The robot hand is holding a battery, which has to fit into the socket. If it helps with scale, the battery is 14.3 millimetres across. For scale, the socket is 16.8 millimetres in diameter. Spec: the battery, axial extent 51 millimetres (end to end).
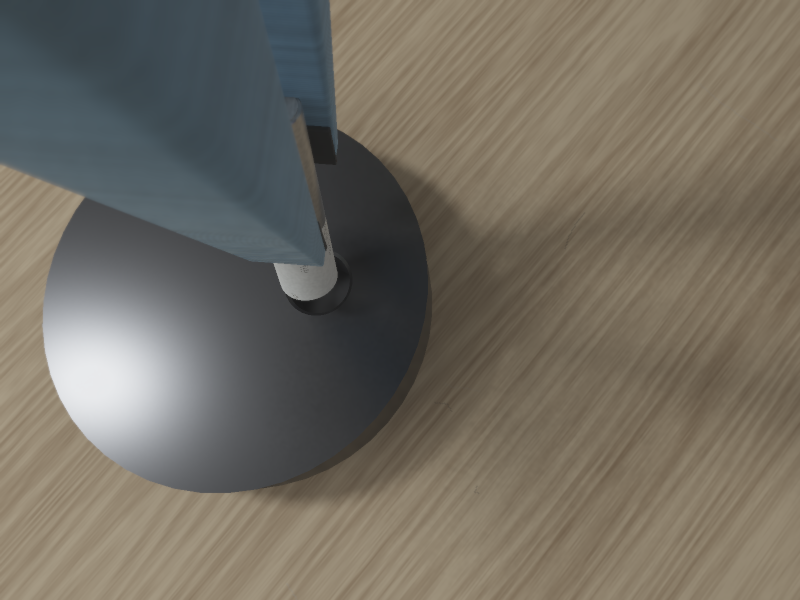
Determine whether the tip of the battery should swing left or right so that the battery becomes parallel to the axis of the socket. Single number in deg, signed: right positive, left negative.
2
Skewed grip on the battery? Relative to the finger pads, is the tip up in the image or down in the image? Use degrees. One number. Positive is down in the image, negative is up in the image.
22
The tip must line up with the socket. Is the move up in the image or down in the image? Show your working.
Tip at [309, 278], socket at [318, 281]
Gap along the axis ≈ 8.9 mm
Pushed straight in, it lands at [317, 287]
Its miss has a component of 6.2 px down in the image
Scale that way ≈ 3.65 px/mm
Offset = 6.2 / 3.65 = 1.7 mm
Final answer: Up
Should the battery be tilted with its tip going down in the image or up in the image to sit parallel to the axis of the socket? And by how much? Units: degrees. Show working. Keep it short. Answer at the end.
Tip at [309, 278]
10 mm back along its center line: [302, 252]
If it were straight, that would be at [298, 266]
The difference has a component of 15.0 px up in the image
At about 4.05 px/mm, that's 15.0 / 4.05 = 3.7 mm
Its top leans asin(3.7 / 10) = 22° that way, so its tip points down in the image
Final answer: 22° up
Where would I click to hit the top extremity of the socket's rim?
[319, 251]
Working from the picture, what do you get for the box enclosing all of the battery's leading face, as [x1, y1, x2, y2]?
[280, 256, 337, 301]
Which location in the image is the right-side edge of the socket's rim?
[349, 280]
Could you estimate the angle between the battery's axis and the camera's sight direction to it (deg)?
40
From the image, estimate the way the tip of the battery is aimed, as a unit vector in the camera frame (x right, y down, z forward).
[0.06, 0.60, 0.80]
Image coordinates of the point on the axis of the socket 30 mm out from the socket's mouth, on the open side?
[286, 243]
